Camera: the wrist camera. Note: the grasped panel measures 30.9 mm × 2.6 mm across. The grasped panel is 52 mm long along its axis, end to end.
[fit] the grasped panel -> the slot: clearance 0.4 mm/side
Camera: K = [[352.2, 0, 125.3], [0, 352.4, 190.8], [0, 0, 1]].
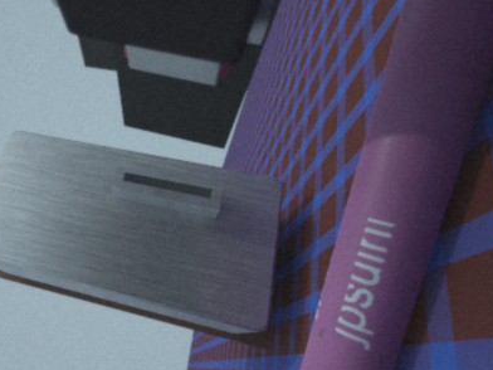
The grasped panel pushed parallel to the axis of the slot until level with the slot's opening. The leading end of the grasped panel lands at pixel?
(172, 167)
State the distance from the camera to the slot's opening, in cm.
12.5 cm
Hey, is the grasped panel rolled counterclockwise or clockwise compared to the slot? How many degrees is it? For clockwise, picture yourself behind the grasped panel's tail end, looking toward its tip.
3 deg clockwise
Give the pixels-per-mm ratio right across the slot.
2.8
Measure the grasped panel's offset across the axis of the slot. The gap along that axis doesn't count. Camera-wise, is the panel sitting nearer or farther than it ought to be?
farther
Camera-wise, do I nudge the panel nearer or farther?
nearer
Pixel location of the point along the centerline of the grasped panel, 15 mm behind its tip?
(177, 103)
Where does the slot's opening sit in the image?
(166, 184)
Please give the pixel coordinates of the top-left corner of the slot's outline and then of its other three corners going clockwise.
(125, 172), (212, 189), (211, 198), (122, 180)
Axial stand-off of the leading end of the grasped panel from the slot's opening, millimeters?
22.5 mm
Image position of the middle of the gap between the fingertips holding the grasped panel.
(183, 41)
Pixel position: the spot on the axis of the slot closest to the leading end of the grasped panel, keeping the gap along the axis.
(167, 154)
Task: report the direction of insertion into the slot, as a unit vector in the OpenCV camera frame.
[0.10, 0.38, 0.92]
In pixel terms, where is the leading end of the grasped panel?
(173, 134)
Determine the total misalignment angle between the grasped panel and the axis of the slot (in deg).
1
